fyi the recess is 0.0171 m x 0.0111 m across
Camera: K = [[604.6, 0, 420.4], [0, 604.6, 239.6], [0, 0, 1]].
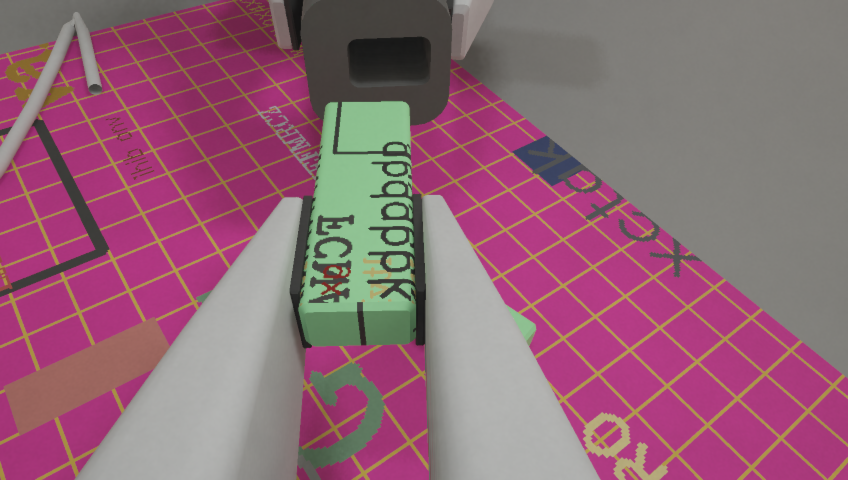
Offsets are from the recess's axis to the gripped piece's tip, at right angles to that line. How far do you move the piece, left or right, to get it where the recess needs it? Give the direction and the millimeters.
5 mm right

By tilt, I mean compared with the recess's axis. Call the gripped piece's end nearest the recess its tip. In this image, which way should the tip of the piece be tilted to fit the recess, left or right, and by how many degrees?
Left, 3 degrees

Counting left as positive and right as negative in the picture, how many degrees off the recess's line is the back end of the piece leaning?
3°

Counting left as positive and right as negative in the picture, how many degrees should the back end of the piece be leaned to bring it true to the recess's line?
-3°

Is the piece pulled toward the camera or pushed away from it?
pushed

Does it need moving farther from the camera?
No.

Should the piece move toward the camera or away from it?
toward
